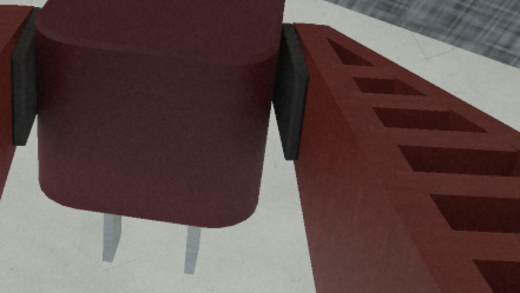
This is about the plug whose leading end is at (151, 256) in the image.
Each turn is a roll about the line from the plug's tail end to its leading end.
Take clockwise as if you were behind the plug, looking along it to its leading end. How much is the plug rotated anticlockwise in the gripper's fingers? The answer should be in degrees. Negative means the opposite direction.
-8.4
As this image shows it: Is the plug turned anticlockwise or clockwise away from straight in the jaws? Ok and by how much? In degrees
8.4° clockwise
